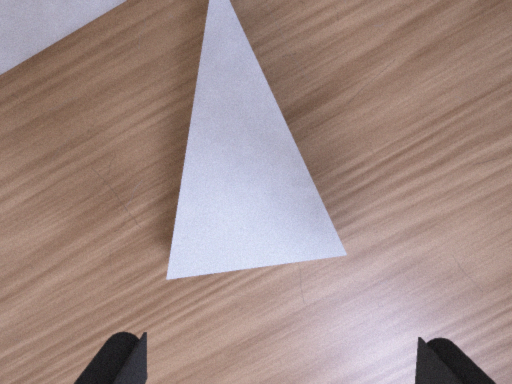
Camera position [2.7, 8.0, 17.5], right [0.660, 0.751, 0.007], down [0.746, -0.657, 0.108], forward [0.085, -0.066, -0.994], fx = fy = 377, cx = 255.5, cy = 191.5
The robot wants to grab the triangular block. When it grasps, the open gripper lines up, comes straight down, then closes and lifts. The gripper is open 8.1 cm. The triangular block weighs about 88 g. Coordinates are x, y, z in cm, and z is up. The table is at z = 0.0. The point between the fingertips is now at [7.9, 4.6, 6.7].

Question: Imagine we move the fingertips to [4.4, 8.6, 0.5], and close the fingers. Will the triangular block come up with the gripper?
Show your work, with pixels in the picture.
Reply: Open fingertips: [199, 168] and [378, 172]
Their height above the table: 0.5 cm
Way in: a finger hits the triangular block at [181, 183].
Answer: No.

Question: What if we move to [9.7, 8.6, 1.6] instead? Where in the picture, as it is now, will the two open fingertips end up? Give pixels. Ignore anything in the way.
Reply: [277, 261] and [463, 265]

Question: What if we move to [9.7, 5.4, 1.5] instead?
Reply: [223, 308] and [405, 311]
